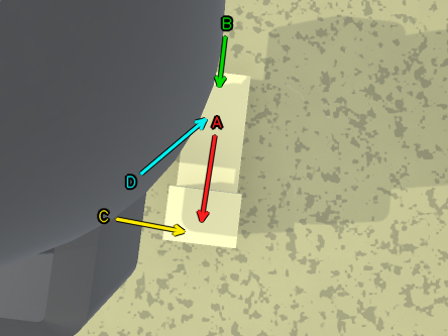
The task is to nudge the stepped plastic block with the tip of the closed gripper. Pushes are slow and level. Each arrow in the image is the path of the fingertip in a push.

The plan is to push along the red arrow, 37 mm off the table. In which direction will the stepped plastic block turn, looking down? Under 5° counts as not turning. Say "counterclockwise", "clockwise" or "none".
none
